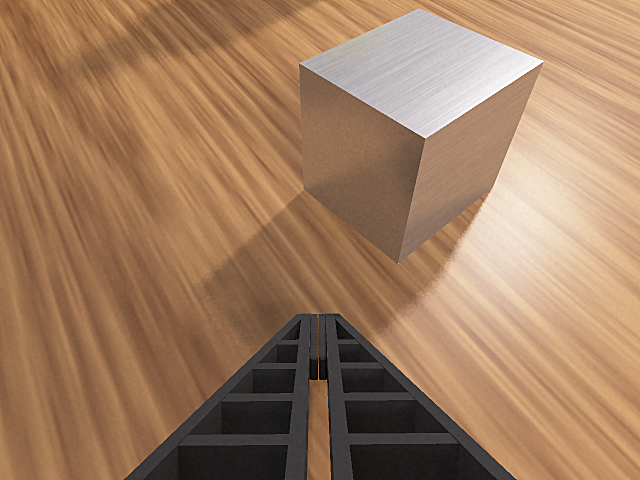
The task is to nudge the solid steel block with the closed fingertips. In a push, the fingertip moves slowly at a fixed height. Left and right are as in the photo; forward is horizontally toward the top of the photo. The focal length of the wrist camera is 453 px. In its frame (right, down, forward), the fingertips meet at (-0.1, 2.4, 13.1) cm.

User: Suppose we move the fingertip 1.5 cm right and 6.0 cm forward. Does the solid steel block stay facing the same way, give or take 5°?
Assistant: No.
